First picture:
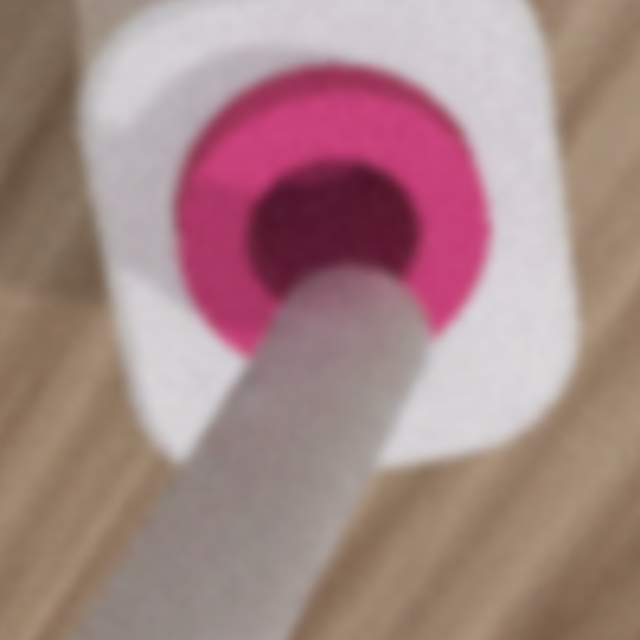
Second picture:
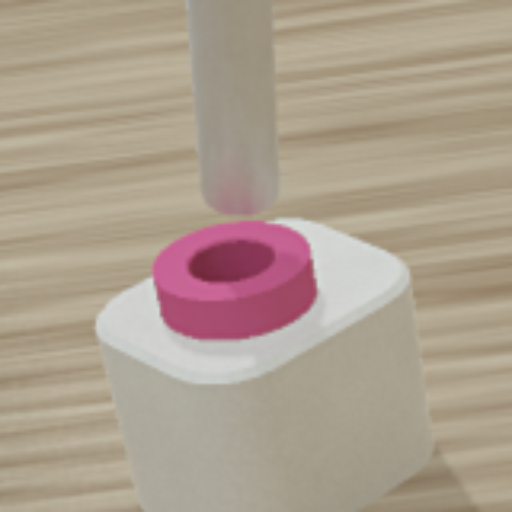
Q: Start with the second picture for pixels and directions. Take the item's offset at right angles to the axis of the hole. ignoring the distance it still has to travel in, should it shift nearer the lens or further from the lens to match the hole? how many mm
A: nearer the lens, 2.5 mm

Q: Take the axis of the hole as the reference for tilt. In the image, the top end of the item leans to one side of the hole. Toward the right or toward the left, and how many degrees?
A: Toward the right, 5°

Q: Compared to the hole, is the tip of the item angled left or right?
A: Left.

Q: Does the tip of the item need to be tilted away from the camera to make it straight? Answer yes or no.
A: no

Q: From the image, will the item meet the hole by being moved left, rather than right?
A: Yes

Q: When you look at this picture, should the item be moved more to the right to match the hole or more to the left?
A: left

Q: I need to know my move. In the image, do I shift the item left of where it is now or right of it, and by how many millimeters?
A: Left of it, 3.1 mm
